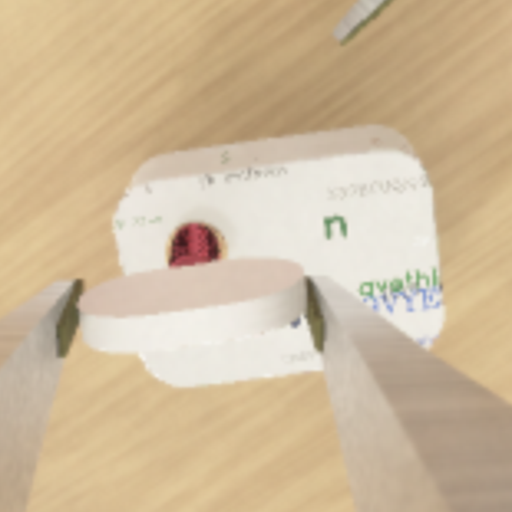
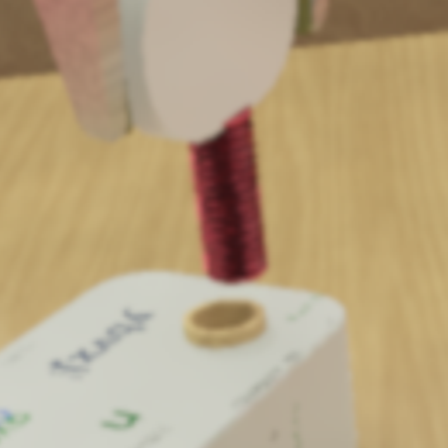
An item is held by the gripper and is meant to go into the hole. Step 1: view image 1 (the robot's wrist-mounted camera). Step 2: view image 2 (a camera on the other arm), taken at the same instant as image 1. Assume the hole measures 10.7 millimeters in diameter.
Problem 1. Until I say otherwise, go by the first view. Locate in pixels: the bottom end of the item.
[195, 246]

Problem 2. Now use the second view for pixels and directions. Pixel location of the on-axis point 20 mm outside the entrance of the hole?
[206, 194]

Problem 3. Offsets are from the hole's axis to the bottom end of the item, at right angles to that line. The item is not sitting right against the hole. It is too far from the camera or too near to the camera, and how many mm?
Too near to the camera, by 4 mm.

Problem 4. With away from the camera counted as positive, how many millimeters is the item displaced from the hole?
-4 mm

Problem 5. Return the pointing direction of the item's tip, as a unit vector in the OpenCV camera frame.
[0.10, 0.80, 0.59]

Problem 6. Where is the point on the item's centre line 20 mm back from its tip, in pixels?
[222, 146]

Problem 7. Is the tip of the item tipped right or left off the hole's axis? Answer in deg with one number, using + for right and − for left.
0

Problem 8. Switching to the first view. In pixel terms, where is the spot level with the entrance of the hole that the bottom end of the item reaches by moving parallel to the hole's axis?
[198, 233]

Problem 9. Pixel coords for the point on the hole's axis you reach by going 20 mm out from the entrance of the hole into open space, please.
[188, 287]

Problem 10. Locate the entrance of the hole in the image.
[195, 254]

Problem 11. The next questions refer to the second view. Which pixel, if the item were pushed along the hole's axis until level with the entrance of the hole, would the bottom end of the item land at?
[243, 323]

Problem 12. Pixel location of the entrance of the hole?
[223, 315]

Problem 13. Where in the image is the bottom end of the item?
[237, 270]

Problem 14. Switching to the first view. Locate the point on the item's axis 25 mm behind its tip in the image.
[193, 280]

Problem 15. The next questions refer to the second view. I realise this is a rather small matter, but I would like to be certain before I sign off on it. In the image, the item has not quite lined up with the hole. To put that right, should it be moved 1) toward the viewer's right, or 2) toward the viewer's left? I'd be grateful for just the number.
2

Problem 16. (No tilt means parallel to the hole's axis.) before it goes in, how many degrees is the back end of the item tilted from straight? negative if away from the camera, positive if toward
+5°

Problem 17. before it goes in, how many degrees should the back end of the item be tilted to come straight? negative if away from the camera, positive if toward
-5°

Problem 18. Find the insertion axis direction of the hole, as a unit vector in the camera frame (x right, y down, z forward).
[0.12, 0.85, 0.52]
